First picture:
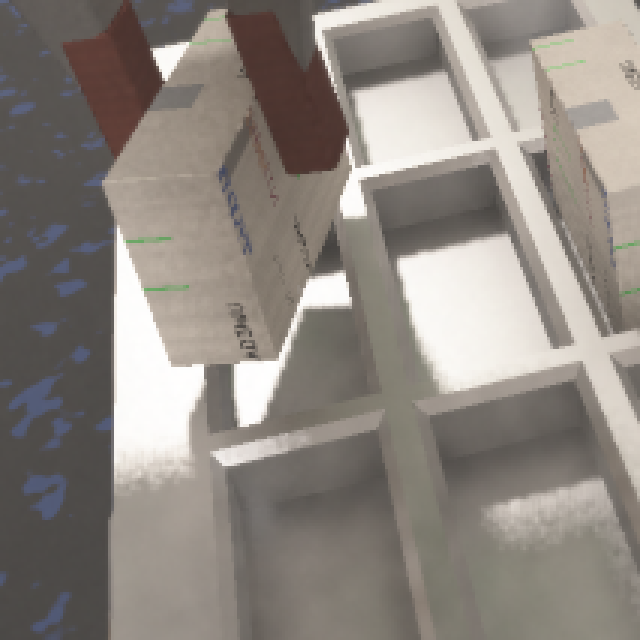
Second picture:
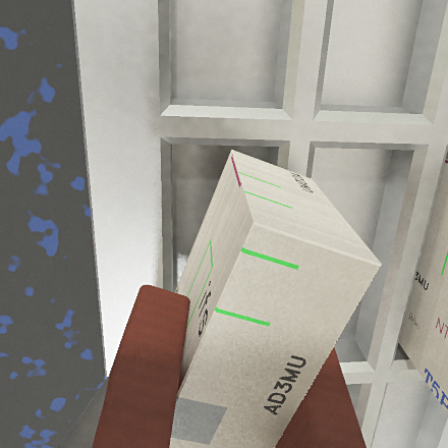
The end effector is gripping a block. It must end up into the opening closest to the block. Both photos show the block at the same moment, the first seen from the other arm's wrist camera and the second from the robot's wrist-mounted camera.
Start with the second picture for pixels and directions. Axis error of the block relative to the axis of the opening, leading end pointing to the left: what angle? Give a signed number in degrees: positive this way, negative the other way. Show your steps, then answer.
Leading end at (222, 278)
30 mm back along its center line: (232, 377)
If it were straight, that would be at (236, 378)
The difference has a component of 4.1 px to the left
At about 6.12 px/mm, that's 4.1 / 6.12 = 0.7 mm
Its back end leans asin(0.7 / 30) = 1° that way, so its leading end points to the right
=> -1
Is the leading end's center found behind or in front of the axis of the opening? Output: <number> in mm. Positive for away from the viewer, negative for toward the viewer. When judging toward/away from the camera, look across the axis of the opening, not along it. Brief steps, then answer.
The second picture: leading end at (222, 278), opening at (220, 274)
The first picture: leading end at (269, 261), opening at (278, 296)
Let g be the gap along the axis, d the offset away from the second picture's camera, and s the offset to the right in the second picture
s ≈ 0.3 mm
In the second picture it looks 1.0 mm out along the axis: 0.54 g + 0.84 d = 1.0
In the first picture it looks 6.5 mm out along the axis: 0.83 g - 0.55 d + 0.05 s = 6.5
Solving: g = 6.0 mm, d = -2.7 mm
=> -2.7
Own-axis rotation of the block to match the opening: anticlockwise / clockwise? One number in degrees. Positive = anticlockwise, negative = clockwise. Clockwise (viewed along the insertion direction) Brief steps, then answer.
Across its leading end, its midline runs from (184, 267) to (258, 288)
Matched to the opening, that would run from (182, 278) to (261, 278)
So it's rolled about 19° clockwise
=> 19
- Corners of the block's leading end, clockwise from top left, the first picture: (261, 178), (352, 170), (278, 361), (171, 368)
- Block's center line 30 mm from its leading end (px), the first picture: (223, 116)
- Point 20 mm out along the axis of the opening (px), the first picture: (252, 203)
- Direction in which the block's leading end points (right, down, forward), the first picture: [0.15, 0.81, 0.56]
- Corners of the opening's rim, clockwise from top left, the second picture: (169, 146), (280, 149), (259, 371), (172, 375)
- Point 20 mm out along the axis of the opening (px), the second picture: (228, 327)
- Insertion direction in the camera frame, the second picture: [-0.11, -0.38, 0.92]
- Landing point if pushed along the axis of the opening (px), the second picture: (220, 264)
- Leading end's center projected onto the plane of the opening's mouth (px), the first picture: (277, 288)
